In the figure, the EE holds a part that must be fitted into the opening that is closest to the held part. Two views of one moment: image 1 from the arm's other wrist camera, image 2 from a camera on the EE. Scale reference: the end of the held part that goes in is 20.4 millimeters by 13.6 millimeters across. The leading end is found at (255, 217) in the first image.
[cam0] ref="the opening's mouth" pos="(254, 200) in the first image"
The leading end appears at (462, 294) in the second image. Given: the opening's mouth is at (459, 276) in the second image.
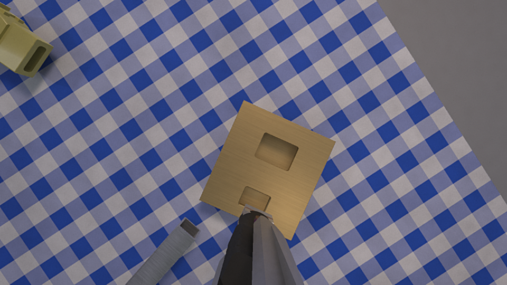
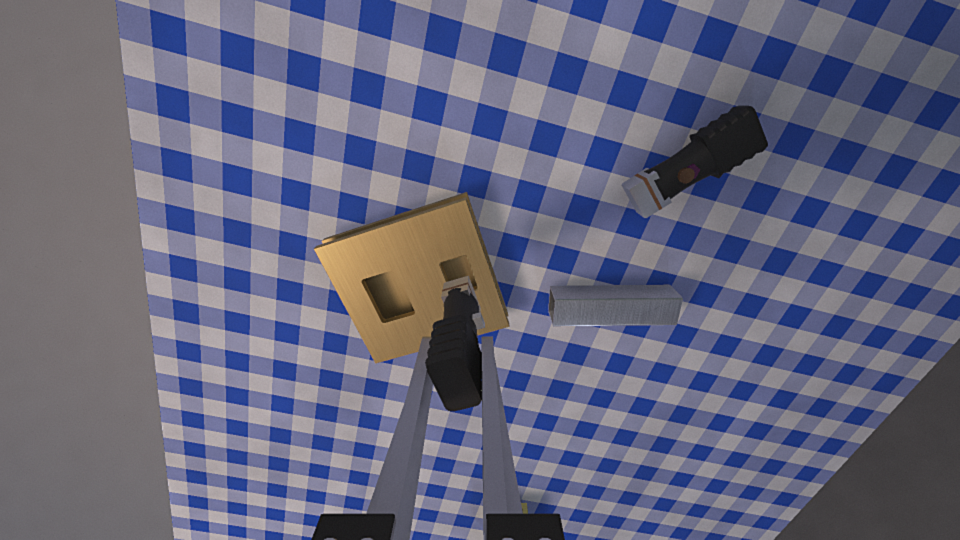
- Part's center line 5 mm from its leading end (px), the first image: (255, 220)
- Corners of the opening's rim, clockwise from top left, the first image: (246, 186), (270, 197), (262, 214), (238, 203)
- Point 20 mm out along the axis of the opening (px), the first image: (254, 208)
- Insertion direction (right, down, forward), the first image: [-0.01, -0.01, 1.00]
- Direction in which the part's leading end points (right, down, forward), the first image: [0.00, 0.01, 1.00]
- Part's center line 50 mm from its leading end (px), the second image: (457, 352)
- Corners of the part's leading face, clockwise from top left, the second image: (444, 282), (468, 275), (479, 306), (457, 312)
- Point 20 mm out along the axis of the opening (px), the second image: (457, 291)
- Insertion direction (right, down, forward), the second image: [0.00, -0.42, 0.91]
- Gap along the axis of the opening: 28.7 mm
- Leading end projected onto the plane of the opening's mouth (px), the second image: (464, 272)
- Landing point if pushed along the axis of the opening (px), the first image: (254, 205)
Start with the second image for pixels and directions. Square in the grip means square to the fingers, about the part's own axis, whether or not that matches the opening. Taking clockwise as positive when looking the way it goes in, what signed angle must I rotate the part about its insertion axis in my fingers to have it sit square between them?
18°
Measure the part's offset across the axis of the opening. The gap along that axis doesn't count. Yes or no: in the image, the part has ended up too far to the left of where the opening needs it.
No
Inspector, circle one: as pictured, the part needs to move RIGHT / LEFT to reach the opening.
Left
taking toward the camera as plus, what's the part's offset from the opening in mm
+3.0 mm
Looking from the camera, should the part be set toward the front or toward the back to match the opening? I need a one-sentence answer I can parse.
It should be set toward the back.
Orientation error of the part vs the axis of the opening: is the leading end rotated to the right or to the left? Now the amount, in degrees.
0°
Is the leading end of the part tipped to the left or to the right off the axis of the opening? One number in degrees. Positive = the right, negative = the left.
0
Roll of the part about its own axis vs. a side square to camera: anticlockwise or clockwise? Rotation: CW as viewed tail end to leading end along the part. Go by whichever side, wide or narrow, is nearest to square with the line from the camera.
Anticlockwise
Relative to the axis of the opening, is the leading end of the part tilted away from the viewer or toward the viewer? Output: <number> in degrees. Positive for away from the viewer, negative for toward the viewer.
-1
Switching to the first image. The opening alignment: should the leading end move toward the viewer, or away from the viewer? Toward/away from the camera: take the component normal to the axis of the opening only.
Toward
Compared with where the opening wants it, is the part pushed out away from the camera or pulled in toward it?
Pushed out
